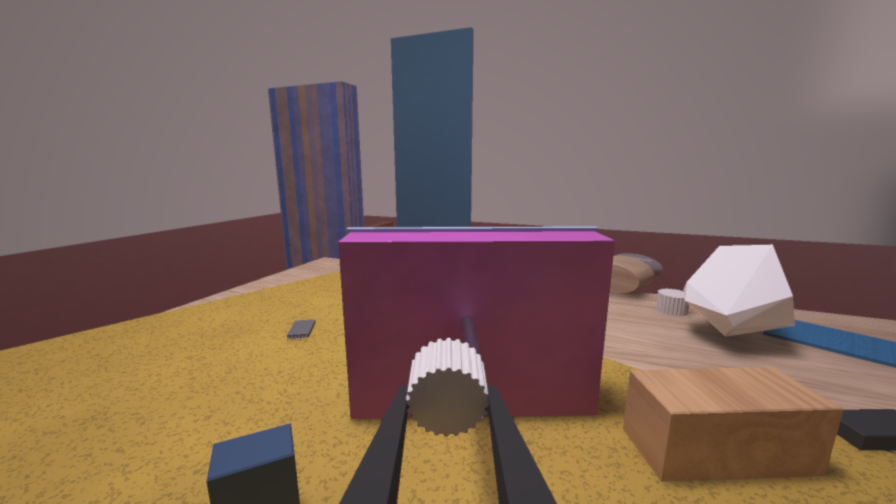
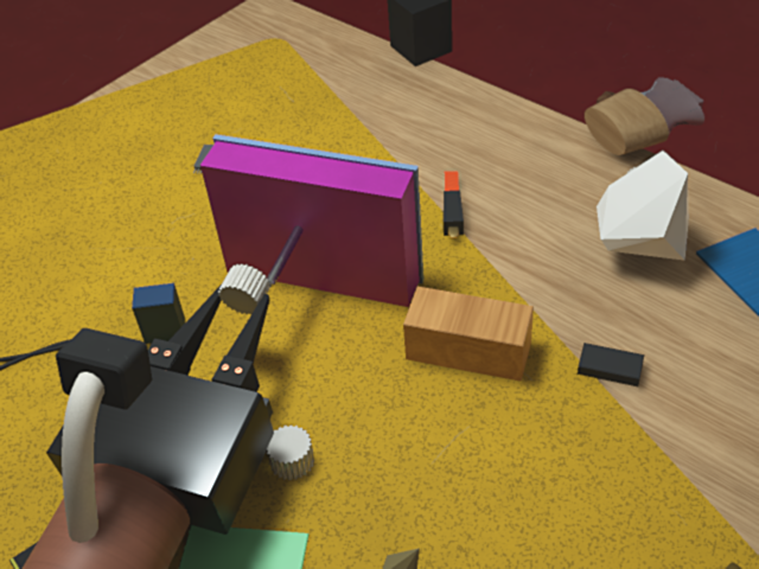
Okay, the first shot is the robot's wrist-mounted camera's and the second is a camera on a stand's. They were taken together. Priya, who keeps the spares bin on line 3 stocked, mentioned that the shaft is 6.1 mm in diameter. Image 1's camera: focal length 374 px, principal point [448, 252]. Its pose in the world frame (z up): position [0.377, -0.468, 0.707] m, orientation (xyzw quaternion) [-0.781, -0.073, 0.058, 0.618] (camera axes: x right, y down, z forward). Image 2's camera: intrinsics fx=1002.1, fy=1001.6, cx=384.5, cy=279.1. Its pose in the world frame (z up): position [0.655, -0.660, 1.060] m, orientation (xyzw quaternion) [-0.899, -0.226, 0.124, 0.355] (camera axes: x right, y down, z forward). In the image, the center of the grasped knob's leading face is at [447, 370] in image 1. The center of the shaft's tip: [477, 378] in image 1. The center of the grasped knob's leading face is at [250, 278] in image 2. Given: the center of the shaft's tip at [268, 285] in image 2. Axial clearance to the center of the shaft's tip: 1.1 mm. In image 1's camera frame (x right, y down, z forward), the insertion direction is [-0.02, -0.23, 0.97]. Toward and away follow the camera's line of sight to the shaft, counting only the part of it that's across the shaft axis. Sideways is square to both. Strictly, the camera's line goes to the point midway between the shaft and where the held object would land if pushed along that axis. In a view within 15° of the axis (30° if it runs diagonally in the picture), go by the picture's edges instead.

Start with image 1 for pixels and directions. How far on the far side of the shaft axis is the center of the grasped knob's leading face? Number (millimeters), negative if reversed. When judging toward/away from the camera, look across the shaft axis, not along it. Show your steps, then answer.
Image 1: leading end at [447, 370], shaft at [477, 378]
Image 2: leading end at [250, 278], shaft at [268, 285]
Let g be the gap along the axis, d the offset away from image 1's camera, and s the offset to the right in image 1
s ≈ -10.4 mm
In image 1 it looks -4.2 mm out along the axis: 0.54 g + 0.84 d + 0.06 s = -4.2
In image 2 it looks 1.7 mm out along the axis: 0.8 g + 0.51 d - 0.33 s = 1.7
Solving: g = 0.9 mm, d = -4.9 mm
Answer: -4.9
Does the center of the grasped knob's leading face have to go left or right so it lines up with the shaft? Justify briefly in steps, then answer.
Leading end at [447, 370], shaft at [477, 378]
Gap along the axis ≈ 1.1 mm
Pushed straight on, it lands at [447, 368]
Its miss has a component of 28.9 px left
Scale that way ≈ 2.78 px/mm
Offset = 28.9 / 2.78 = 10.4 mm
Answer: Right
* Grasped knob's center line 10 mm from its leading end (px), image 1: [447, 388]
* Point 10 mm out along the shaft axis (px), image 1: [480, 394]
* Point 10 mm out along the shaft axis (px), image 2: [262, 297]
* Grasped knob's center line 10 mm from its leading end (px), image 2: [243, 291]
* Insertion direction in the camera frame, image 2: [0.30, -0.70, 0.65]
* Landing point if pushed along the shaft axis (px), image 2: [250, 277]
